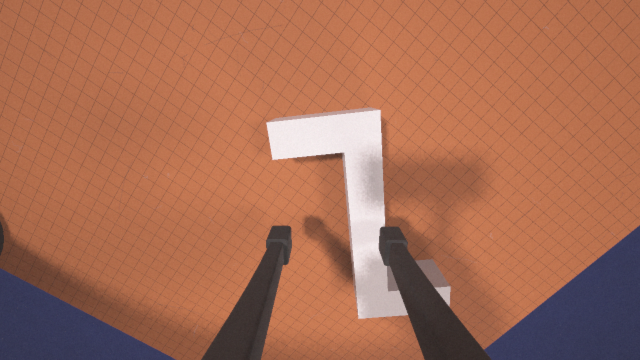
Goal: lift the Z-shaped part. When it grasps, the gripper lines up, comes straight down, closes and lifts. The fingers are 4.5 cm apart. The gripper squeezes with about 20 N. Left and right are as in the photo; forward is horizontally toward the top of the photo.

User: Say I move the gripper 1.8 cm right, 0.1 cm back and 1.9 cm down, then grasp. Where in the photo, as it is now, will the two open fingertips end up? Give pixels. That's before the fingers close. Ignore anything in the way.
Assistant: (327, 222) and (404, 223)

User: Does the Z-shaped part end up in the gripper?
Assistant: Yes

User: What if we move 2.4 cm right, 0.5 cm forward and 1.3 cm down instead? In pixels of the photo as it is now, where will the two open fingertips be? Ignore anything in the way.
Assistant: (336, 218) and (417, 219)
